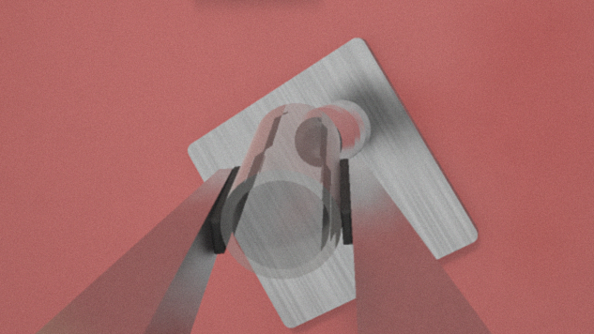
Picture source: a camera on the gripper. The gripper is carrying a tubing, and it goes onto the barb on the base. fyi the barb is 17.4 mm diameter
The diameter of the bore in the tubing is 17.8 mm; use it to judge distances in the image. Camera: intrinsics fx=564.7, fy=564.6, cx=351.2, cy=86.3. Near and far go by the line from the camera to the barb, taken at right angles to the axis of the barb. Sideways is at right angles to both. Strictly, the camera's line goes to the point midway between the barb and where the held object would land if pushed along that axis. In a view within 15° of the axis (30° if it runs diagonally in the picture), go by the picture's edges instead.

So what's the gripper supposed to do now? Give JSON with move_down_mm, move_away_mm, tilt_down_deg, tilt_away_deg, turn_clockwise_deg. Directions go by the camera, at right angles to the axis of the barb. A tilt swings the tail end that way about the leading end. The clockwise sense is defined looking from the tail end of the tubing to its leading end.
{"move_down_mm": 2.1, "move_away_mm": -2.2, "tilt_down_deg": -16, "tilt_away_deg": 13, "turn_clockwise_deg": 0}
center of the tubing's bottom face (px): [297, 144]
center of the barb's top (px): [318, 142]
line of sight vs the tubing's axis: 21 degrees
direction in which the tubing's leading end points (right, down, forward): [-0.03, -0.25, 0.97]
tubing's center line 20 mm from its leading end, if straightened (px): [261, 161]
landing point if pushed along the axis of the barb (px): [307, 138]
